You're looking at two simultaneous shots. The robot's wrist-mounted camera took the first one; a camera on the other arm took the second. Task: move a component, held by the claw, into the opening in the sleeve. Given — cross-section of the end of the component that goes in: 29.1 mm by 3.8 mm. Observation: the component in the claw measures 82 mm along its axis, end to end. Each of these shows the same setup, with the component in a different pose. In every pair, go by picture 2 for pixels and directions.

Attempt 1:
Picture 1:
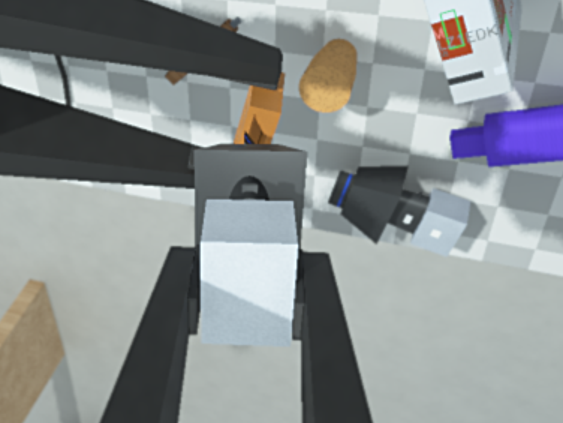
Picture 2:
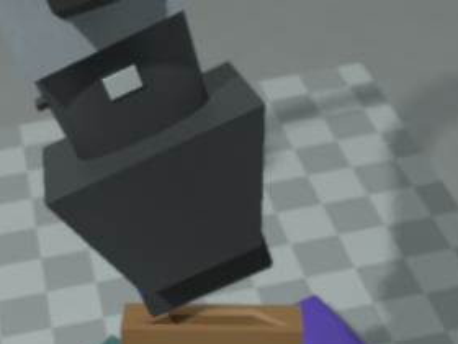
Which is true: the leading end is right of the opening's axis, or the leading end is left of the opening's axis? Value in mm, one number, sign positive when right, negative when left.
-0.1

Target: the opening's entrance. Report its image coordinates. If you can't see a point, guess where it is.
[211, 316]

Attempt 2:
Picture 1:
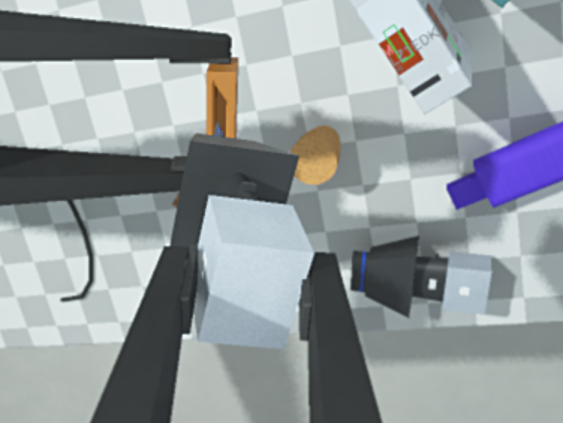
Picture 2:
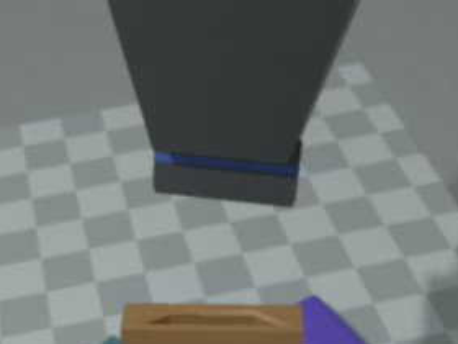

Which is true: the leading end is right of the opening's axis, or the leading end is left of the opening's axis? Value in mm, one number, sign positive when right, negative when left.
2.3

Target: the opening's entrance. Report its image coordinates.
[211, 316]

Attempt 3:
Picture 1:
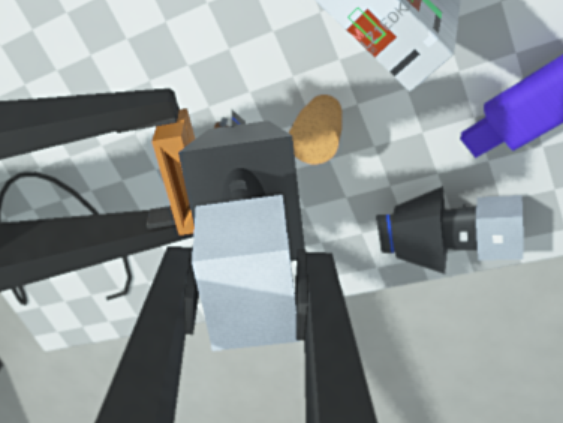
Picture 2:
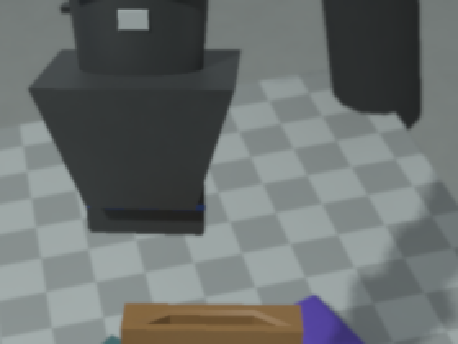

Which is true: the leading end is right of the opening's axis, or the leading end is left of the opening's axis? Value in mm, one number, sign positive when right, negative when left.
-14.7

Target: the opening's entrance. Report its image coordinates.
[211, 316]

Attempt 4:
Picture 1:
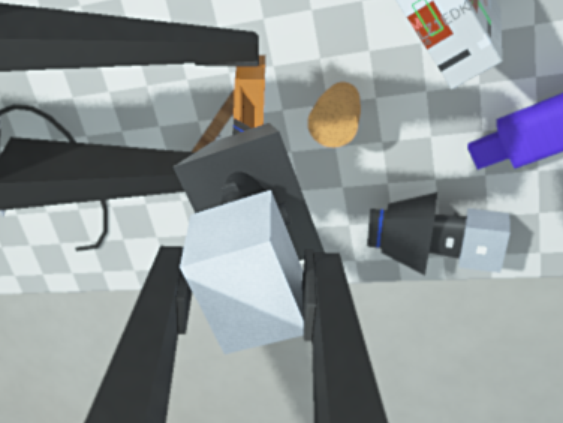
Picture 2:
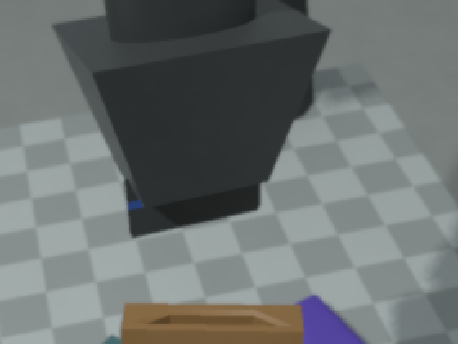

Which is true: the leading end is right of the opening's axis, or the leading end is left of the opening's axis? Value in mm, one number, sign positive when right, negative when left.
-3.9

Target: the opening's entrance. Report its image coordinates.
[211, 316]

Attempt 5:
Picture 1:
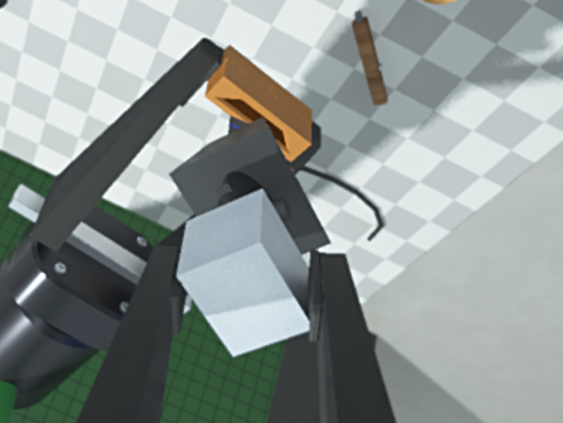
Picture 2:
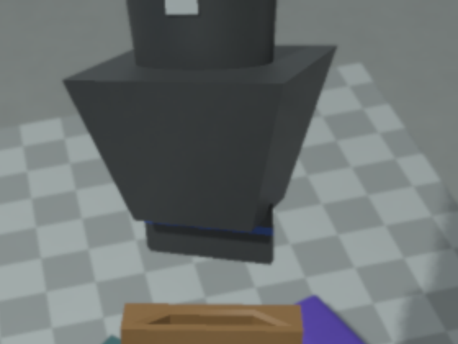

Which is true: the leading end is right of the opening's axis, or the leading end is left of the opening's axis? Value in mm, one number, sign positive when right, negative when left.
0.0

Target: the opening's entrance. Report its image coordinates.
[211, 316]

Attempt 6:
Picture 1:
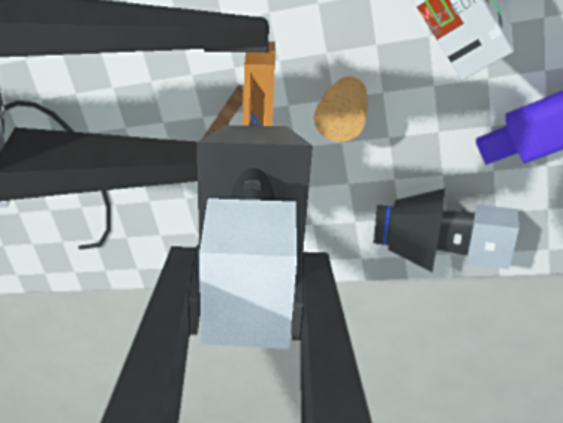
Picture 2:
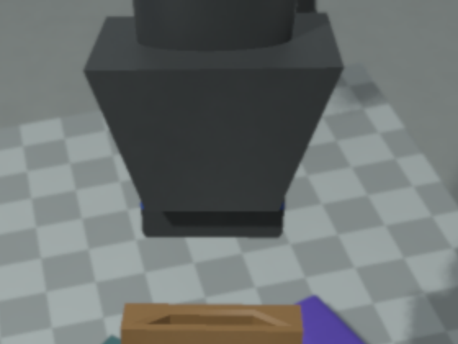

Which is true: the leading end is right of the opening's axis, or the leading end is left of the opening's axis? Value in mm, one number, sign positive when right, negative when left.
0.0

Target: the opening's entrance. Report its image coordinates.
[211, 316]
